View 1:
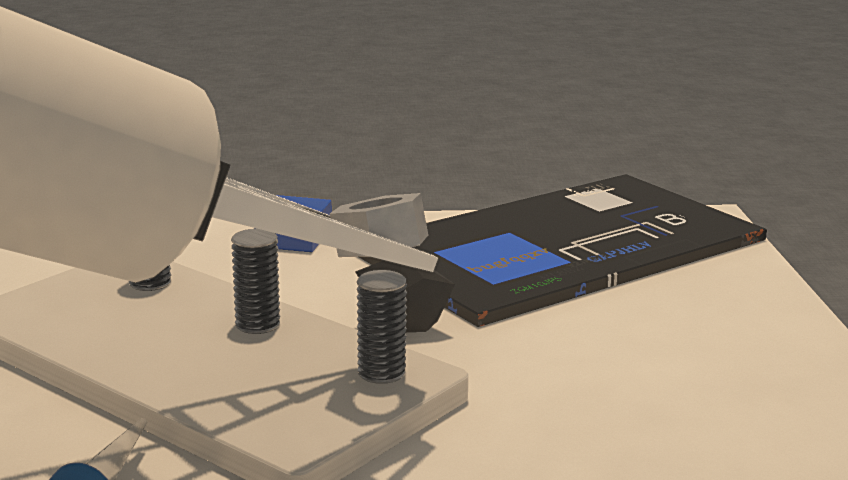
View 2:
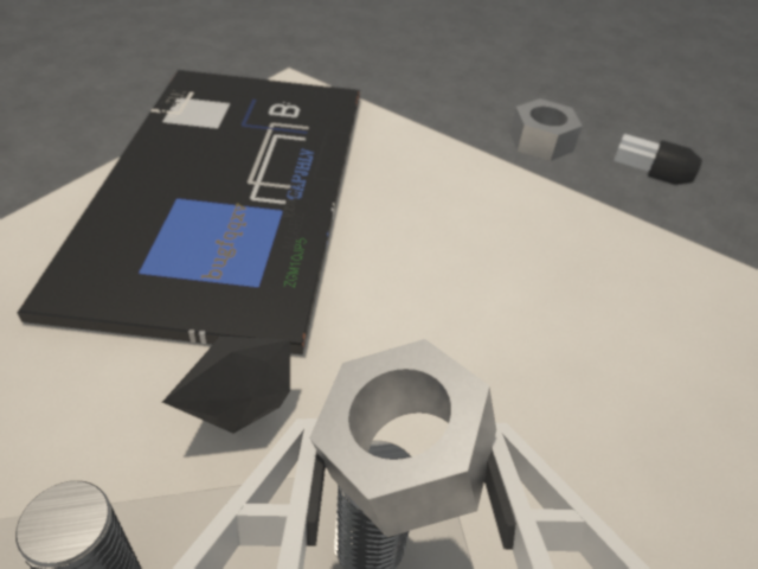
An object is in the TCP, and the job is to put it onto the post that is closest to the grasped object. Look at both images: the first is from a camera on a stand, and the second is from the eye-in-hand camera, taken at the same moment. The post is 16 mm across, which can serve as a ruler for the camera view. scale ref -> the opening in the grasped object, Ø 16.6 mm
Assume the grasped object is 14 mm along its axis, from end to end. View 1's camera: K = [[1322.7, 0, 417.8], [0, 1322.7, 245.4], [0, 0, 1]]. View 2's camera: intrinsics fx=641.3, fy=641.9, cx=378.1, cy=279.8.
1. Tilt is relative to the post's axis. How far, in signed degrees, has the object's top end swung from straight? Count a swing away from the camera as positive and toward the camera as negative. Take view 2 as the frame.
-3°

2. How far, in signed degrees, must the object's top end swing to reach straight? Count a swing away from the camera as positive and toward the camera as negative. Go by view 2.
+3°

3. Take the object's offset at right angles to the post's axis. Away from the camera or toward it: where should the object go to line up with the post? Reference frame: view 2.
Away from it

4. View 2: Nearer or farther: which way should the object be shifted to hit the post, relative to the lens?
Farther

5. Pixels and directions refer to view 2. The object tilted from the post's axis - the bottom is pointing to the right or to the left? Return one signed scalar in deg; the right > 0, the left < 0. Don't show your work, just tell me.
16

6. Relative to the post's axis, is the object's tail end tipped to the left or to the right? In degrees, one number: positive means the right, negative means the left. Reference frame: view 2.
-16

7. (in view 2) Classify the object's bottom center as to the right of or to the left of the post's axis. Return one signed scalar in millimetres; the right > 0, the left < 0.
5.4

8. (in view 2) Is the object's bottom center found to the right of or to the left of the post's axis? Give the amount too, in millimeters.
right, 5.4 mm
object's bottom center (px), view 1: [383, 246]
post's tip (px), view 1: [381, 279]
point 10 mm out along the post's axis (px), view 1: [381, 249]
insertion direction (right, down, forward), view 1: [-0.01, 0.93, 0.37]
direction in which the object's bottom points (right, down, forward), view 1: [0.18, 0.97, 0.16]
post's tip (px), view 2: [380, 474]
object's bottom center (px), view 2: [414, 454]
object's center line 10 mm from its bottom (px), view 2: [403, 423]
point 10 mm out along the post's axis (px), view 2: [384, 447]
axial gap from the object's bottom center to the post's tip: 13.3 mm
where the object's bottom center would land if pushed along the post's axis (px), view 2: [406, 491]
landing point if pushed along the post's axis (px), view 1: [383, 286]

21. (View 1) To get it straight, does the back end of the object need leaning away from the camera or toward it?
Toward the camera
